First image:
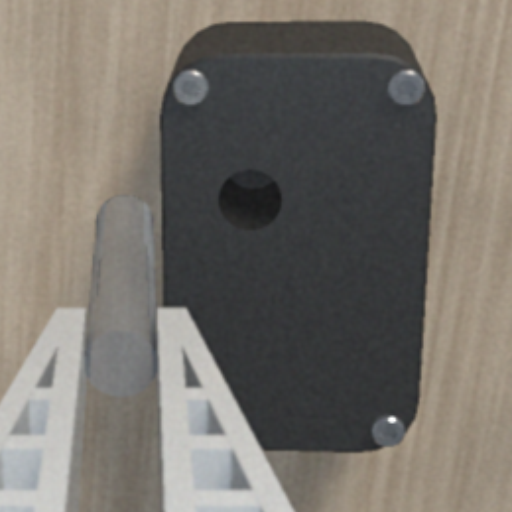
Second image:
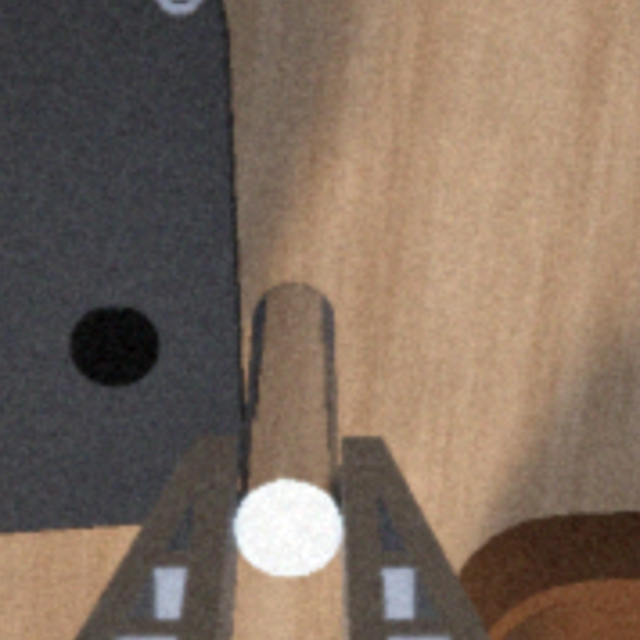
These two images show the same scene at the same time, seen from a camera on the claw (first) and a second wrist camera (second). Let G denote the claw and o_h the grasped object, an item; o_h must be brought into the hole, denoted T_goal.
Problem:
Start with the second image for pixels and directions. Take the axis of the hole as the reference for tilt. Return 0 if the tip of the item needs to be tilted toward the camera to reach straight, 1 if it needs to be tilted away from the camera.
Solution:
0
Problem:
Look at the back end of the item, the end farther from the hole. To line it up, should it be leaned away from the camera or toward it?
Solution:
Away
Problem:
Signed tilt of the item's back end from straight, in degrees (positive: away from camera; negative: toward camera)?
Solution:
-3°
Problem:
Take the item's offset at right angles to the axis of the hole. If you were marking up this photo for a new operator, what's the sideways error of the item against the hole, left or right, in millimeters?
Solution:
Right, 21.9 mm
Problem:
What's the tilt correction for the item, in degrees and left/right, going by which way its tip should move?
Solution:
6° left
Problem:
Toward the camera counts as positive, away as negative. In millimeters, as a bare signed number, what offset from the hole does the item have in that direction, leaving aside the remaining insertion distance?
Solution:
1.5
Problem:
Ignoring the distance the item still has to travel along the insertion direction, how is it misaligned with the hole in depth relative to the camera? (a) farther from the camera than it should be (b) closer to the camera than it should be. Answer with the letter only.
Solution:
b
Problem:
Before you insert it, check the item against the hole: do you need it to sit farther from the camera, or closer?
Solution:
Farther
